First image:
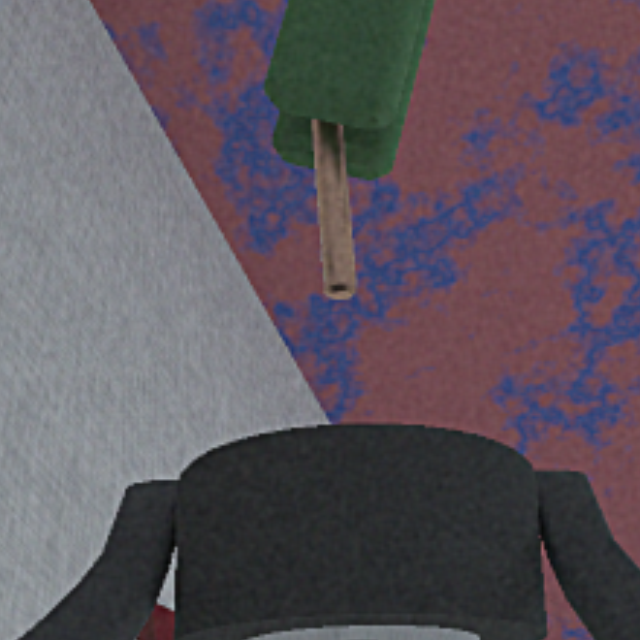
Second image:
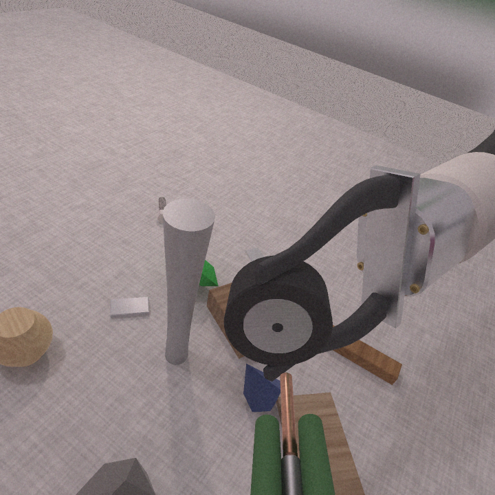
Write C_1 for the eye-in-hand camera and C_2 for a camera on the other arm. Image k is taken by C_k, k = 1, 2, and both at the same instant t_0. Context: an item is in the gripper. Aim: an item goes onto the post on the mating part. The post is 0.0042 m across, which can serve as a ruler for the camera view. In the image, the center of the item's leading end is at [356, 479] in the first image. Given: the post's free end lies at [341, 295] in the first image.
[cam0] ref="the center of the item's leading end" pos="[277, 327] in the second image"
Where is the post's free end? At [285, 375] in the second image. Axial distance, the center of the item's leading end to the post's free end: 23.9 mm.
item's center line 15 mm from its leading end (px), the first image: [359, 598]
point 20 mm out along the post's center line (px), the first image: [353, 444]
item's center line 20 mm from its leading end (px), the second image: [278, 298]
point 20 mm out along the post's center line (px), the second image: [283, 334]
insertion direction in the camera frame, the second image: [-0.04, 0.52, -0.85]
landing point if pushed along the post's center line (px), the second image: [279, 375]
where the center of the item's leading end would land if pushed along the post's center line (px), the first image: [341, 303]
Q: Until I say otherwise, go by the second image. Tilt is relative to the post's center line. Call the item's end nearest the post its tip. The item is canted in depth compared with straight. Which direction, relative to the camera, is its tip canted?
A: Toward the camera
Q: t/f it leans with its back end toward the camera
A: false
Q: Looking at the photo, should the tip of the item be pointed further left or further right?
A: It should be pointed further right.
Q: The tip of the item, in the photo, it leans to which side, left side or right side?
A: left
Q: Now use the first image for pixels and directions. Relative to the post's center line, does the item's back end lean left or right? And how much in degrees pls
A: left, 3°
